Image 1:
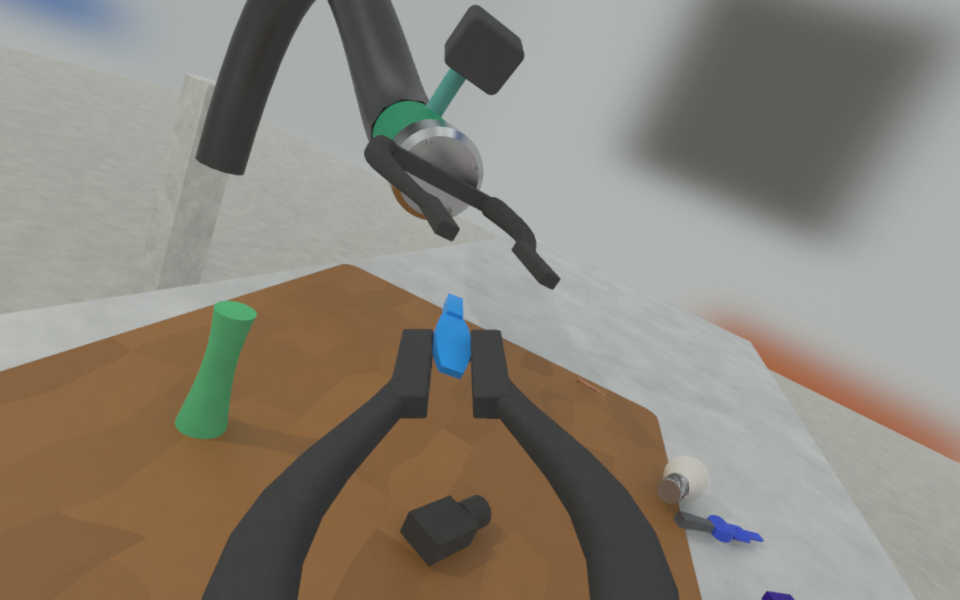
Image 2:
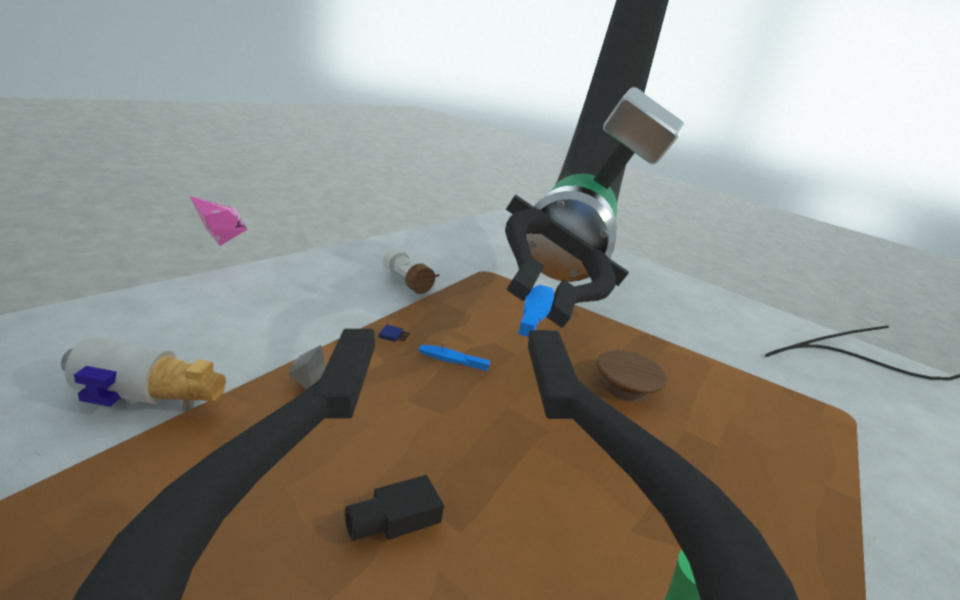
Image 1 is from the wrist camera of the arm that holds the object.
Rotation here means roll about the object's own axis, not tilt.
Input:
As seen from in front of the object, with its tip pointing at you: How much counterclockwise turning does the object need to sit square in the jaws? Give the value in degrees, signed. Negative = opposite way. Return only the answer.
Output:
-22
